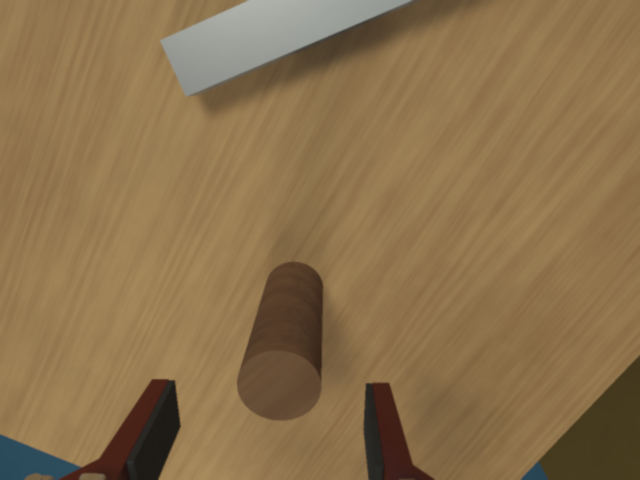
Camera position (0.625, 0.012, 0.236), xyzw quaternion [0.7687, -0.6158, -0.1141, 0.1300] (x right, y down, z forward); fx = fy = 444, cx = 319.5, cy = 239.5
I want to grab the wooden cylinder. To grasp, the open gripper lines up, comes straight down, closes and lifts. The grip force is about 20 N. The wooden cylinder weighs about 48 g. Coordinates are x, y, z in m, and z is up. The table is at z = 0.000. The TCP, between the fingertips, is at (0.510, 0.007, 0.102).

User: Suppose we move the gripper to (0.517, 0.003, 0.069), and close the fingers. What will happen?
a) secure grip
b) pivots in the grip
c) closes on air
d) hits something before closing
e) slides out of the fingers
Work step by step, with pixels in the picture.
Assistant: Open fingertips: (212, 339) and (369, 342)
Their height above the table: 0.069 m
Way in: clear.
The fingers overlap it by 0.020 m from their tips.
Width at the pads: 0.033 m
Once gripped, the pads press on it head-on.
Weight: about 48 g
Center of mass: (288, 328), 0.009 m horizontally from the middle of where it's gripped
The pads can hold that.
Answer: a
